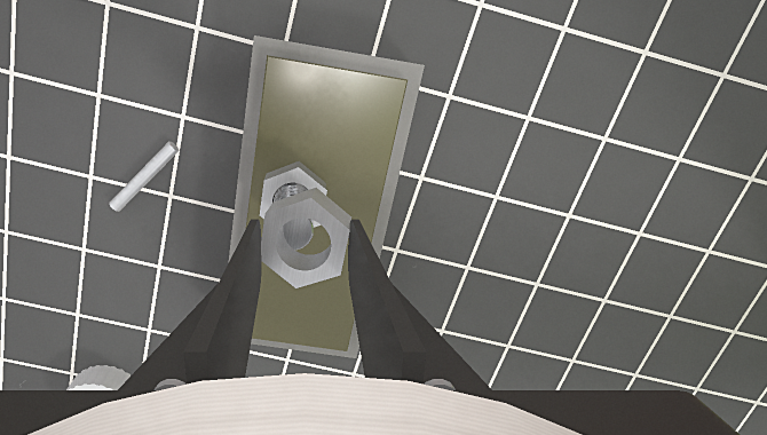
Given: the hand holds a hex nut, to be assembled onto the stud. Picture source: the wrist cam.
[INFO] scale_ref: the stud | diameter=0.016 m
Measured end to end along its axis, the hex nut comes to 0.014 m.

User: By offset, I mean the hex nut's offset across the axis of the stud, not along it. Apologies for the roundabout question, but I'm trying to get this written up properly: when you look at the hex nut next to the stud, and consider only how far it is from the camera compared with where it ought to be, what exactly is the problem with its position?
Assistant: It's too close to the camera

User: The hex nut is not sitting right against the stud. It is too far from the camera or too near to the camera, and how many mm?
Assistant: Too near to the camera, by 2.3 mm.

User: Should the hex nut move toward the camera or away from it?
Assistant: away

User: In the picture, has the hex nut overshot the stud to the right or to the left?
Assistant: It has overshot to the right.

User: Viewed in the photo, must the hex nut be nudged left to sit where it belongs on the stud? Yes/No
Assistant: Yes

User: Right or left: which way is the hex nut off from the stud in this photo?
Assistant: It's off to the right.

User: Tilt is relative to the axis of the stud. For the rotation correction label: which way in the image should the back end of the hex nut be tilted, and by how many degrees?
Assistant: Right, 7.4°

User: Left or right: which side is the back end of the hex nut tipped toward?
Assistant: Left
